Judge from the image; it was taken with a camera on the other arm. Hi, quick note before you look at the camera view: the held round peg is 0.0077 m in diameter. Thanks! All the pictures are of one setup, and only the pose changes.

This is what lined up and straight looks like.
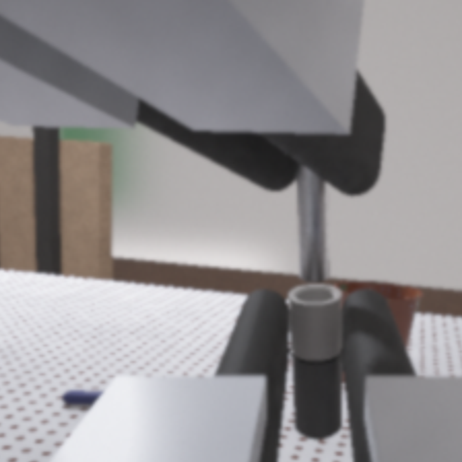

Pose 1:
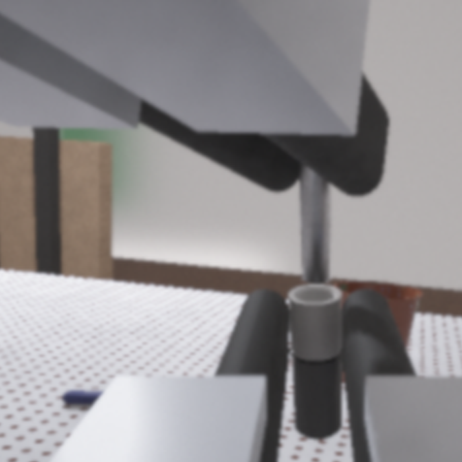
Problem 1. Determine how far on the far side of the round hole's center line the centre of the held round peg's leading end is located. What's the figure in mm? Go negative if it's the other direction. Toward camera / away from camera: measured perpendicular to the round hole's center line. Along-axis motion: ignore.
-1.2
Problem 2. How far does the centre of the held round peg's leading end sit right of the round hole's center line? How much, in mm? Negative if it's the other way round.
+0.6
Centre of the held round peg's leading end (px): [317, 280]
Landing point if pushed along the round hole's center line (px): [317, 295]
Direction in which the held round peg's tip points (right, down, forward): [0.02, 0.93, 0.37]

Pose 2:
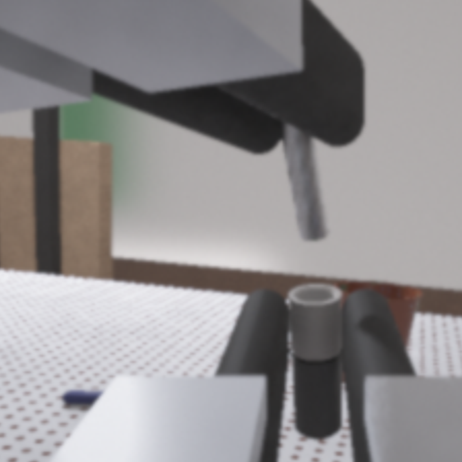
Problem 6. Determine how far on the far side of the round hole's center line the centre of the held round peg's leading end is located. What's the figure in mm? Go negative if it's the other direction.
+1.8
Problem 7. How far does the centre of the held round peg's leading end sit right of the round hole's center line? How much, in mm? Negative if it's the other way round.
+0.4
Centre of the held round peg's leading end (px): [315, 237]
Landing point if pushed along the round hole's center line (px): [316, 291]
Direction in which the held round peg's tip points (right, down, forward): [0.16, 0.90, 0.40]

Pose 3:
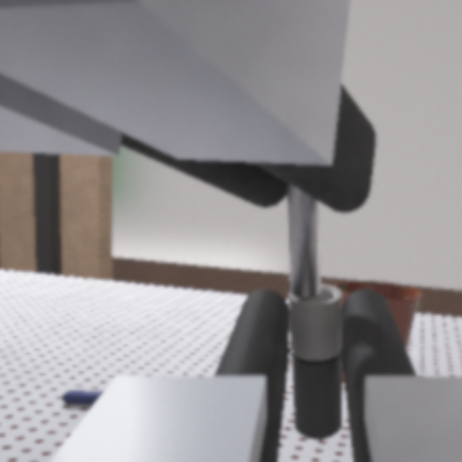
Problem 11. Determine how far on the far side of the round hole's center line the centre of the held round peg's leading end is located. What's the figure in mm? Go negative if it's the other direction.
-1.6
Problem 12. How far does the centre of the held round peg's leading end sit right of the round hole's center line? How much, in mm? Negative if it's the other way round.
-2.3
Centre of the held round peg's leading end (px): [305, 294]
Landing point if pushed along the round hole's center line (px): [306, 296]
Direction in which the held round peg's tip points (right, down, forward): [0.02, 0.93, 0.37]

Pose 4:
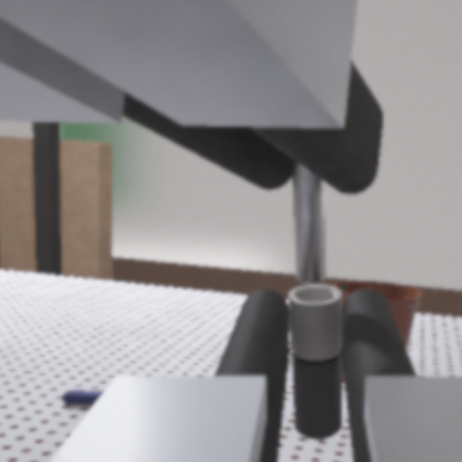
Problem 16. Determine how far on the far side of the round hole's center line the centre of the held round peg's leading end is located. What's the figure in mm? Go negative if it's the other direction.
-3.4
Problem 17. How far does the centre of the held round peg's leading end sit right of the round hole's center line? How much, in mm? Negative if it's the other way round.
-0.9
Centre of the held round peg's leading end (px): [311, 279]
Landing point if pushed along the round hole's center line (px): [311, 299]
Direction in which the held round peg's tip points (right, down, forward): [0.02, 0.93, 0.37]

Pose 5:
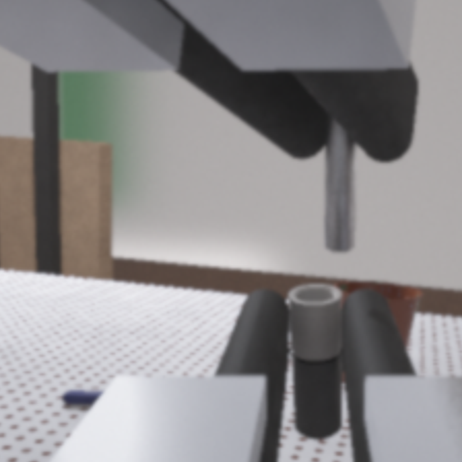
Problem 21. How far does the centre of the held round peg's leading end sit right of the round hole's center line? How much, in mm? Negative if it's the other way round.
+6.4
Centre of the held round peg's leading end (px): [339, 249]
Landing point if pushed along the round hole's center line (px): [339, 293]
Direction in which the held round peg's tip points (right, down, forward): [0.00, 0.93, 0.37]

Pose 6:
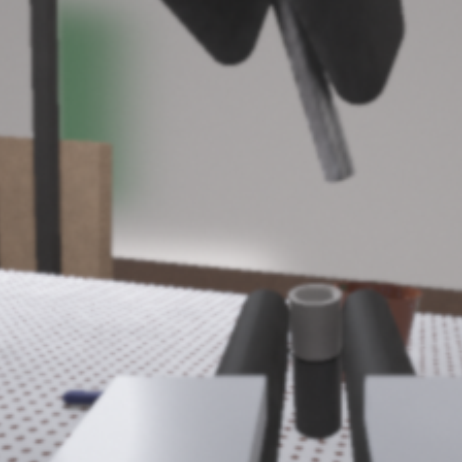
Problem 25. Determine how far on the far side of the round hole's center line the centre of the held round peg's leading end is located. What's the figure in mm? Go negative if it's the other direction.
-1.7
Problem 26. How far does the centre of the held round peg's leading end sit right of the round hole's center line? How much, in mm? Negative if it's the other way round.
+7.0
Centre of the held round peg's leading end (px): [341, 178]
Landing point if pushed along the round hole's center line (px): [342, 296]
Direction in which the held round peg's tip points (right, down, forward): [0.30, 0.91, 0.28]

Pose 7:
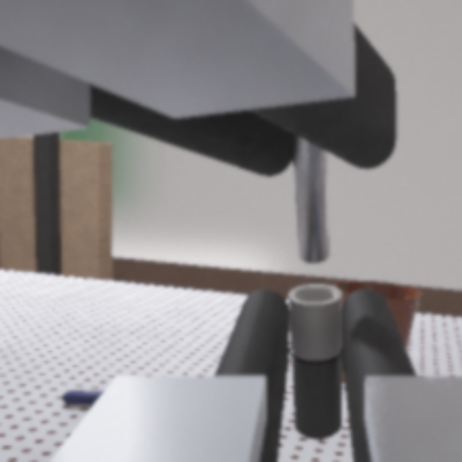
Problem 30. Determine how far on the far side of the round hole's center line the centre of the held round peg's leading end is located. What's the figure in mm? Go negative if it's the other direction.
-4.4
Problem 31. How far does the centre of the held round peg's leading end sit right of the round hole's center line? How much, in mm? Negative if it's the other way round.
0.0
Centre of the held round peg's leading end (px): [314, 257]
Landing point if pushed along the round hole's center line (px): [315, 300]
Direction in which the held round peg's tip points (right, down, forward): [0.03, 0.84, 0.55]
